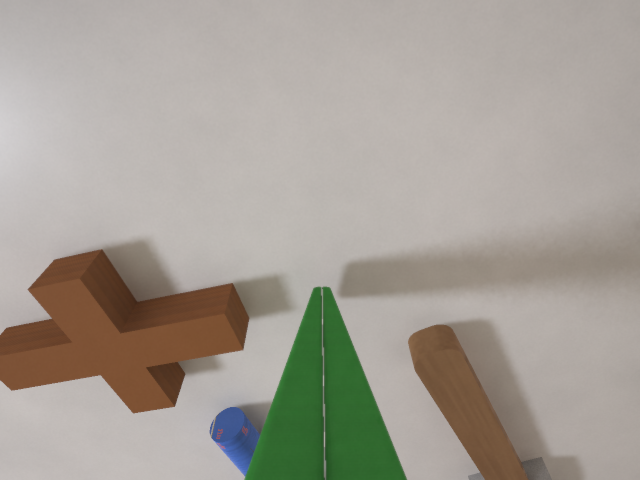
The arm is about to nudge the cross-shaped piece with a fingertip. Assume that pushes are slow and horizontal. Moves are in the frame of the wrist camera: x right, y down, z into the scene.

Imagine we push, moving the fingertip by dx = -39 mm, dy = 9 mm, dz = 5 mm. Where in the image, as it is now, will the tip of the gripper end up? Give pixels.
[209, 321]

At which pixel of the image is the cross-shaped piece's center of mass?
[118, 338]

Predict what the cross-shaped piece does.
It slides along with almost no turn.
